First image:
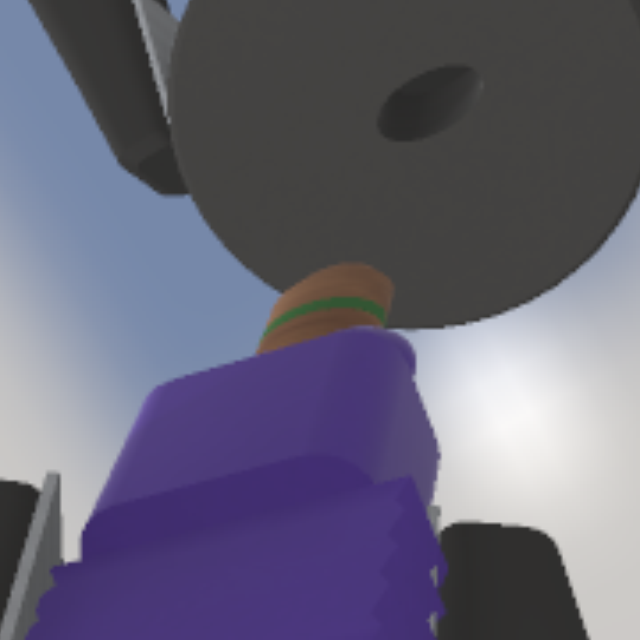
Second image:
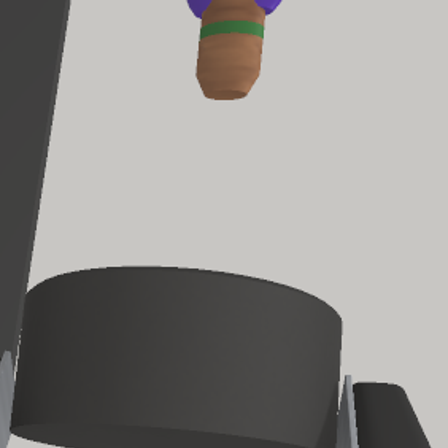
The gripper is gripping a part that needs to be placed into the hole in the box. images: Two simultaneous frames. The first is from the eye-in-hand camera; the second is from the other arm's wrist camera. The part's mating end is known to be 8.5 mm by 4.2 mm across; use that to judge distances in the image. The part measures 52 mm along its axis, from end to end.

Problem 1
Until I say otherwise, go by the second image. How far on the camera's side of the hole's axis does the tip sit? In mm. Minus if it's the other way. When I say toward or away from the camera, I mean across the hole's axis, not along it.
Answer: 1
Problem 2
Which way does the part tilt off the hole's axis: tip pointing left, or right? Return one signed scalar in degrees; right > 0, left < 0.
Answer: -1
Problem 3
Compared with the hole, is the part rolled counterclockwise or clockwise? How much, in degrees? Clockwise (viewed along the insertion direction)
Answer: 11° clockwise
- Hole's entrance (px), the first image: (429, 103)
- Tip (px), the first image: (337, 284)
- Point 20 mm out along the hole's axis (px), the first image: (414, 199)
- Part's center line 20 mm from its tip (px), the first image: (294, 420)
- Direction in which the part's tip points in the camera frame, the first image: [0.21, -0.49, 0.85]
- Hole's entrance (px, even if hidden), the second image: (167, 312)
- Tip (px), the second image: (225, 95)
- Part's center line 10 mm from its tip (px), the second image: (232, 23)
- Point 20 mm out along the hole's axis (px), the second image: (180, 162)
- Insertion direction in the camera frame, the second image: [-0.09, 0.98, -0.17]
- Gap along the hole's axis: 29 mm
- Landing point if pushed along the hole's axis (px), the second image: (208, 314)
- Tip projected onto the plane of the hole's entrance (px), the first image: (371, 131)
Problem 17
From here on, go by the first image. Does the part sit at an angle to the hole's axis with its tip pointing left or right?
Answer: Right
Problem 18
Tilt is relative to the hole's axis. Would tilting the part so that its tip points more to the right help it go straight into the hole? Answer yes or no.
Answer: no
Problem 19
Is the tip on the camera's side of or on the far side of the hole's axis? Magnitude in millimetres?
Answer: 3 mm to the far side
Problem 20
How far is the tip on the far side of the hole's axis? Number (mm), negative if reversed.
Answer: 3
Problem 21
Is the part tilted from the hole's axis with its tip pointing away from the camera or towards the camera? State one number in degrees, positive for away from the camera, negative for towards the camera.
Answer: 1
